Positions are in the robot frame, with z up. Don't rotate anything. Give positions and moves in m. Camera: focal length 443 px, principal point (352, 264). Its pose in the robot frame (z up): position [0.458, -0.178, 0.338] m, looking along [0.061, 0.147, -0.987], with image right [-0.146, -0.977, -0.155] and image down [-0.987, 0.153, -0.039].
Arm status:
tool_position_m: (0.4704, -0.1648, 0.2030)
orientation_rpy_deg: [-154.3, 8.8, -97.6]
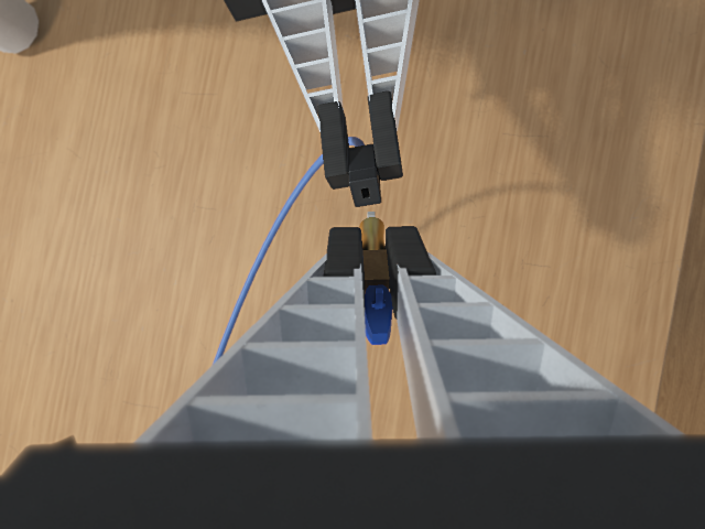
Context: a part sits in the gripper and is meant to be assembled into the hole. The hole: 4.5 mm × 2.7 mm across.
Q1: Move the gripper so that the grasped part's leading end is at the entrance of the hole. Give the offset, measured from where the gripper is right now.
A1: (0.0129, 0.0029, -0.0233)
